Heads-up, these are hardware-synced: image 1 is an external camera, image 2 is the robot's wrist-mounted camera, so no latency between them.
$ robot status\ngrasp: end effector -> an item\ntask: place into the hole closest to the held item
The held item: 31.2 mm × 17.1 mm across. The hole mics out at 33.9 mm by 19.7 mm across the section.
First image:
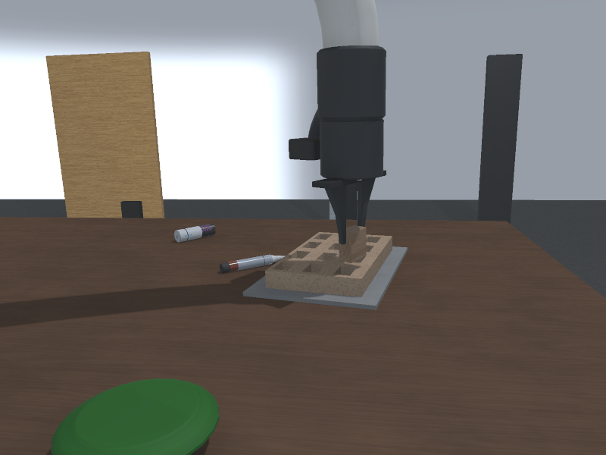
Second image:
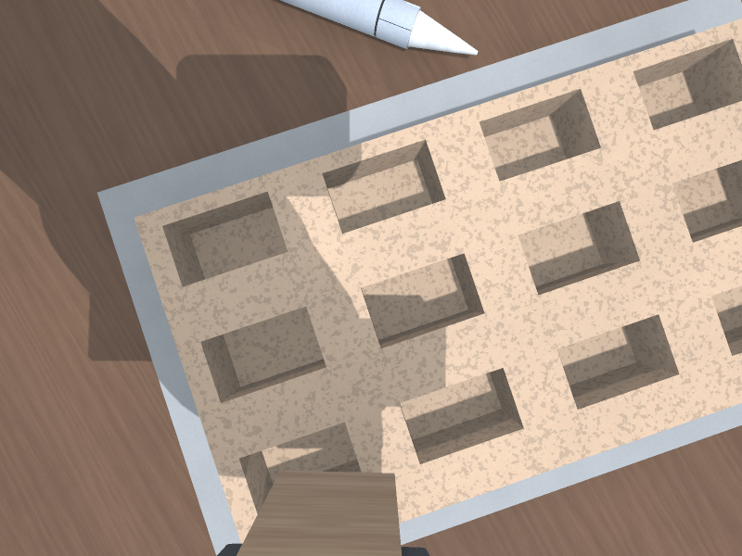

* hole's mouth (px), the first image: [345, 270]
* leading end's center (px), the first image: [352, 258]
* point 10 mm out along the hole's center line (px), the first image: [345, 262]
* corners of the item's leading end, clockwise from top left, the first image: [339, 260], [354, 254], [365, 256], [351, 263]
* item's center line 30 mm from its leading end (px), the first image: [352, 233]
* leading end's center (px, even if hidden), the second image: [337, 502]
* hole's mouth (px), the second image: [302, 471]
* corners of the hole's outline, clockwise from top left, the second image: [238, 458], [344, 422], [365, 483], [259, 520]
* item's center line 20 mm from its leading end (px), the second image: [327, 551]
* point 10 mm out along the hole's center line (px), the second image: [296, 487]
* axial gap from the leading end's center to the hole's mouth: 12 mm
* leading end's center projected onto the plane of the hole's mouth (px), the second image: [339, 480]
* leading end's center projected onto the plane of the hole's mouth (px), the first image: [352, 268]
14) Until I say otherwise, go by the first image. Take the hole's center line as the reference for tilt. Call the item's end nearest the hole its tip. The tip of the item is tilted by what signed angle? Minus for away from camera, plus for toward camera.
-2°
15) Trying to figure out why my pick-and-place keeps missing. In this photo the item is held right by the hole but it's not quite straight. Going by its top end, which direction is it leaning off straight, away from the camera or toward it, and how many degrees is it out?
Toward the camera, 2°
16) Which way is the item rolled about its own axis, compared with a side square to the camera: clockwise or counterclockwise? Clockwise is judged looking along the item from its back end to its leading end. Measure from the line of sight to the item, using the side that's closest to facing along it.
clockwise
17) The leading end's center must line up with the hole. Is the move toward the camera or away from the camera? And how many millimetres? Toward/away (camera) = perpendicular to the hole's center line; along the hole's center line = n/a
toward, 8 mm
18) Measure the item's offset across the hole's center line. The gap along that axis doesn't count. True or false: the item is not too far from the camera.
False
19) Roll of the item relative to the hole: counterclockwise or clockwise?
clockwise
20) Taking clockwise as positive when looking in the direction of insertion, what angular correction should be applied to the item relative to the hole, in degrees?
-19°
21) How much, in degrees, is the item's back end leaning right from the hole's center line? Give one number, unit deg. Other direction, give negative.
-1
